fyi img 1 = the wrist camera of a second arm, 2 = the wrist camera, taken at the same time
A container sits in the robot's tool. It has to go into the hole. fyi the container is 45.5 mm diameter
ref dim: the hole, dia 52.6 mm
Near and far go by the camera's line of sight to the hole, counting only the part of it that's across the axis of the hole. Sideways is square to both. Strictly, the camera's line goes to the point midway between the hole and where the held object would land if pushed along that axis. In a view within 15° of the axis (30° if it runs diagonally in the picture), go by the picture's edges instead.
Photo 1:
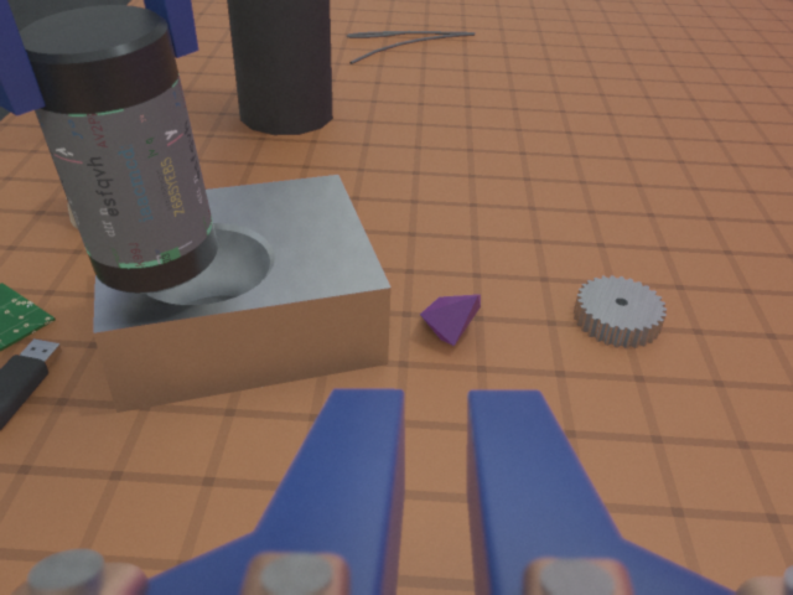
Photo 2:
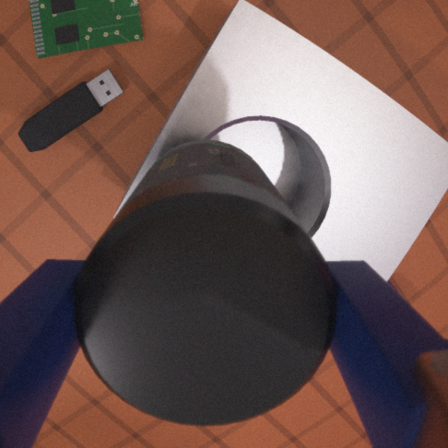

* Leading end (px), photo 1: [157, 258]
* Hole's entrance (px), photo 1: [204, 261]
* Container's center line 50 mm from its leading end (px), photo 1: [122, 138]
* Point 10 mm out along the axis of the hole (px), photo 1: [200, 240]
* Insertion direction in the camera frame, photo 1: [-0.03, 0.78, 0.62]
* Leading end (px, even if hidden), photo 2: [205, 205]
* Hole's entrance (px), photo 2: [258, 192]
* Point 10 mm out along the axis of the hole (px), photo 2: [263, 199]
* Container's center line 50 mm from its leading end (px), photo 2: [205, 255]
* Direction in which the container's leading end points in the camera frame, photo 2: [0.05, -0.23, 0.97]
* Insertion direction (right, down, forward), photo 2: [-0.01, -0.27, 0.96]
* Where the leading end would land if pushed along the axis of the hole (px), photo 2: [203, 197]
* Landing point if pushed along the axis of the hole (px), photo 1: [162, 283]
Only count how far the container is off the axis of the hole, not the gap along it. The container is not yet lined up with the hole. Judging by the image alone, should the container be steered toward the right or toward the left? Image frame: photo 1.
Toward the right
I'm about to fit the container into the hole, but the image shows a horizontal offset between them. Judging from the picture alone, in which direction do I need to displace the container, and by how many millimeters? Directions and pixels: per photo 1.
Right, 17 mm.
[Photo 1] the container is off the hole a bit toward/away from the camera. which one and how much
toward, 11 mm
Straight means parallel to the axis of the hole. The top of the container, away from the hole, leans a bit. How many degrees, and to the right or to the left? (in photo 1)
4° to the left
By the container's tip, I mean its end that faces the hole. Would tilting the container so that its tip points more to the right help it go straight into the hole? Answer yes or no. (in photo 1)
no
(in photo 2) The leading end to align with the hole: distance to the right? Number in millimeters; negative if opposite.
19
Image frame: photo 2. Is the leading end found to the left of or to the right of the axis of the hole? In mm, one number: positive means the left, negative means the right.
19
